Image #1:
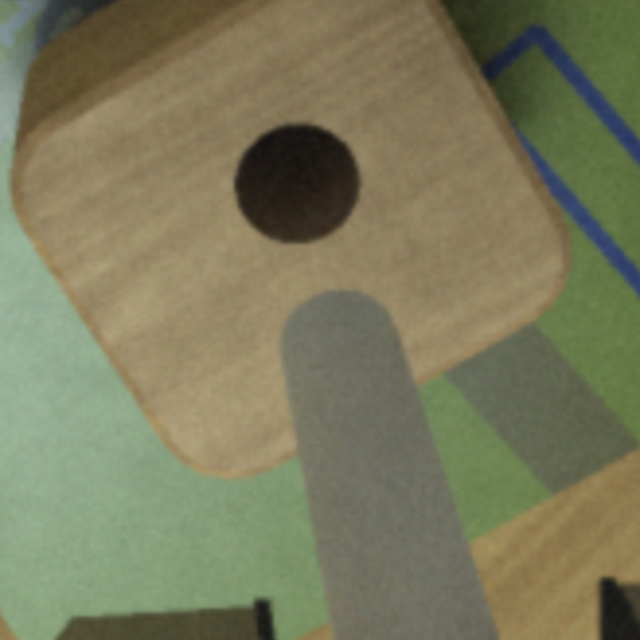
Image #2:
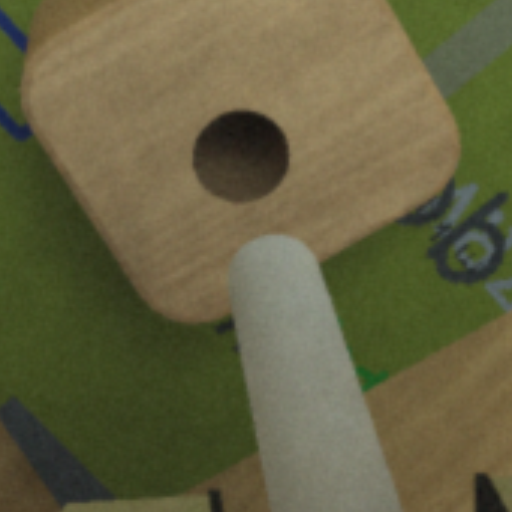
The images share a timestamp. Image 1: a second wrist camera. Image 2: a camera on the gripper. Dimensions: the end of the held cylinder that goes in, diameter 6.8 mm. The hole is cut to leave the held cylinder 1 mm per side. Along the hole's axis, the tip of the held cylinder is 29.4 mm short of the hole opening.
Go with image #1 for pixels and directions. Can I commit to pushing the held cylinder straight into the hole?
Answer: Yes. It's lined up and straight, so slide it straight in.

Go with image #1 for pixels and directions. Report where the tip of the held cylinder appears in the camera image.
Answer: (339, 346)

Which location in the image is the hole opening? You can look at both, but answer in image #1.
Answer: (297, 184)

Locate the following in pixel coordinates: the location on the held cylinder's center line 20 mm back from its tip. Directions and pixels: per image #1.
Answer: (380, 506)

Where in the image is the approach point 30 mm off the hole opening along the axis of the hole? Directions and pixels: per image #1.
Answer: (340, 350)

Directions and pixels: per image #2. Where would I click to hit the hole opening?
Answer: (241, 156)

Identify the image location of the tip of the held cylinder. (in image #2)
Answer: (273, 278)

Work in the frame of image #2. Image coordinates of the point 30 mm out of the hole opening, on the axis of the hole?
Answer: (274, 281)

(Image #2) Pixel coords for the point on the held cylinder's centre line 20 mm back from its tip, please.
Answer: (305, 398)

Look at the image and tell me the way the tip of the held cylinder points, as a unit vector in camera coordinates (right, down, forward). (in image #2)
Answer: [-0.04, -0.28, 0.96]

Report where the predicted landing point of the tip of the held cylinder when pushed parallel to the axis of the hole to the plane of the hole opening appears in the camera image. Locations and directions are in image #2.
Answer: (241, 156)

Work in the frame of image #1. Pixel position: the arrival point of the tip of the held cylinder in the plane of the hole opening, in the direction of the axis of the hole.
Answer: (297, 184)

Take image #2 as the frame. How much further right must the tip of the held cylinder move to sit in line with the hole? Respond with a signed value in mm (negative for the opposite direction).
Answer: 0.0
